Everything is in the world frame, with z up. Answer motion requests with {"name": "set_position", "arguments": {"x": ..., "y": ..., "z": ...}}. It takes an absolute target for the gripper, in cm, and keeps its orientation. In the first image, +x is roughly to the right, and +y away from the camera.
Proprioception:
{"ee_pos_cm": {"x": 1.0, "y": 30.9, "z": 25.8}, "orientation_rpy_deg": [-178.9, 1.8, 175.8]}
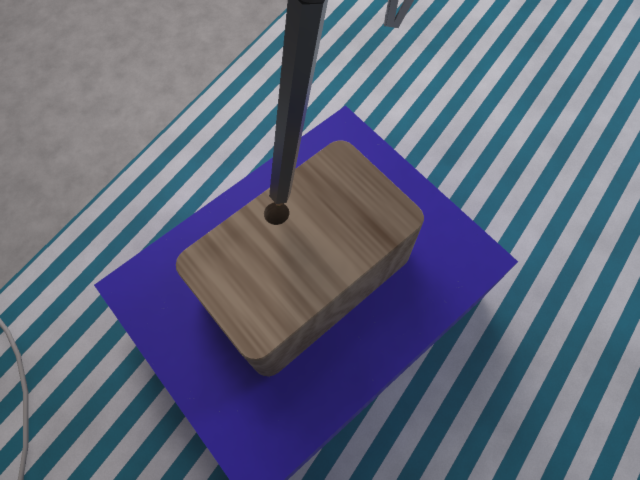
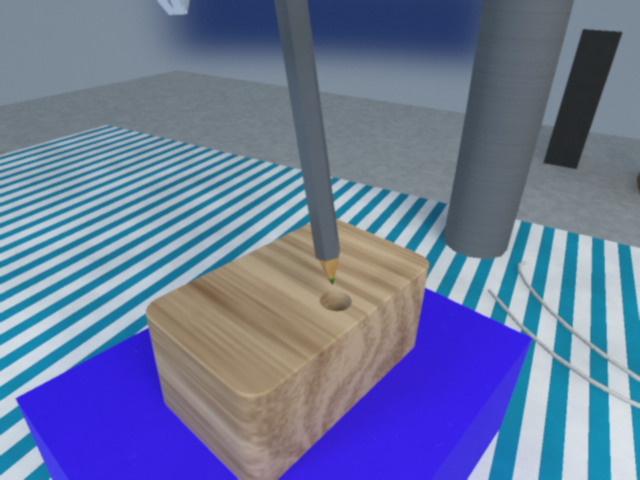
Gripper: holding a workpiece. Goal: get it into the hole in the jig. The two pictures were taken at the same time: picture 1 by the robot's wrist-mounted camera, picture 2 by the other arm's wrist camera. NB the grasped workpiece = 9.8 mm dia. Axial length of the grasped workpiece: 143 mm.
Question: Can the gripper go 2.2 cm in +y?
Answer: {"name": "set_position", "arguments": {"x": 1.0, "y": 33.1, "z": 25.8}}

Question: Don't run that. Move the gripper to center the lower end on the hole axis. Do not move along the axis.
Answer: {"name": "set_position", "arguments": {"x": 0.8, "y": 30.9, "z": 25.8}}
